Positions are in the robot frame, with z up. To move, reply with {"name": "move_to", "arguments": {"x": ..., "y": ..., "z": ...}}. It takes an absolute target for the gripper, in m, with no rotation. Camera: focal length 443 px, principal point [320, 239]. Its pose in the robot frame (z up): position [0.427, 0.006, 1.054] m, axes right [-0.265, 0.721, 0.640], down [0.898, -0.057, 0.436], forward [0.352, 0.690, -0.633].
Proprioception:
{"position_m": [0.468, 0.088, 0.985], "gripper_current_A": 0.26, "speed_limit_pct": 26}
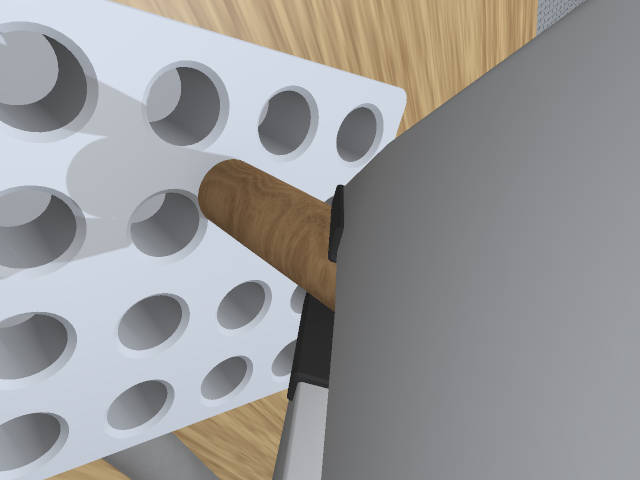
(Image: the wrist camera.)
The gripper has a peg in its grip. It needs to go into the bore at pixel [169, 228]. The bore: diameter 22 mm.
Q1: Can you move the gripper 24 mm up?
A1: {"name": "move_to", "arguments": {"x": 0.468, "y": 0.088, "z": 1.009}}
